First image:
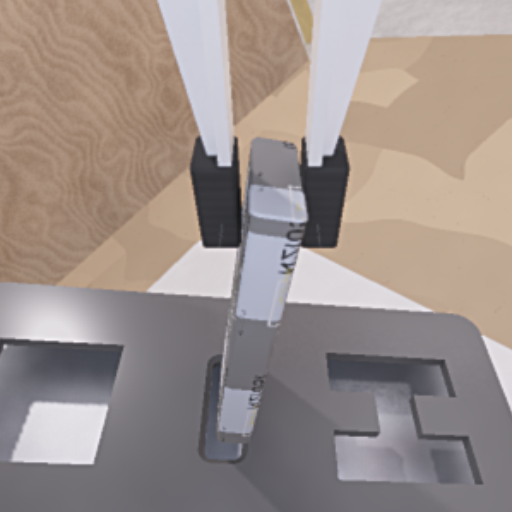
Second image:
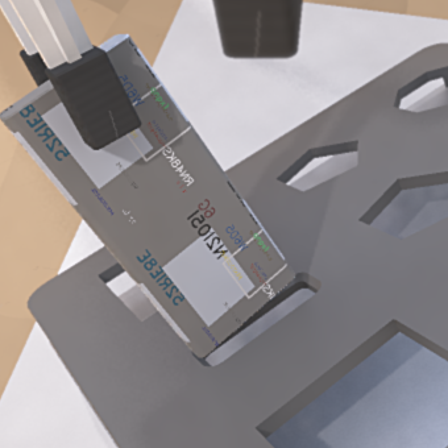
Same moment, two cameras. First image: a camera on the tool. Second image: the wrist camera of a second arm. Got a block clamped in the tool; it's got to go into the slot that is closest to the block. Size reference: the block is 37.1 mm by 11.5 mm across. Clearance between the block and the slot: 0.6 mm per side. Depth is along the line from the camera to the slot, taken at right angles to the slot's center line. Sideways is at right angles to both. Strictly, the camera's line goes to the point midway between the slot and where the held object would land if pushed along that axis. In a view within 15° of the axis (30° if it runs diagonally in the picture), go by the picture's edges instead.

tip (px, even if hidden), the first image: (235, 396)
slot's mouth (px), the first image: (226, 404)
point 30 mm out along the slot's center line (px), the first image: (228, 359)
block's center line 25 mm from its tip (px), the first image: (243, 351)
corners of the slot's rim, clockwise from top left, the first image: (213, 358), (245, 360), (241, 458), (203, 456)
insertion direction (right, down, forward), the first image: [-0.11, 0.63, 0.77]
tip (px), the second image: (243, 311)
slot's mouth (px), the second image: (257, 317)
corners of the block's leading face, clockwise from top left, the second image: (190, 347), (281, 267), (296, 276), (202, 359)
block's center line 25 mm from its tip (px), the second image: (197, 250)
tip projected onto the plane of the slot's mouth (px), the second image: (247, 317)
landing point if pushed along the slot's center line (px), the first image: (235, 399)
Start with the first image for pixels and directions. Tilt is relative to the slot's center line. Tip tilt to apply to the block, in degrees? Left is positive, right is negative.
-3°
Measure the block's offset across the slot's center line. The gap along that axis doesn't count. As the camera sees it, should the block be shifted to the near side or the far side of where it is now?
the near side
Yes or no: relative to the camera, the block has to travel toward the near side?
Yes
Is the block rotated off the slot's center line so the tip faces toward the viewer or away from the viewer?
toward
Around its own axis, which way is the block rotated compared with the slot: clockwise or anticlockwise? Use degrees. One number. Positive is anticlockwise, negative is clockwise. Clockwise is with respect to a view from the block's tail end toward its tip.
0
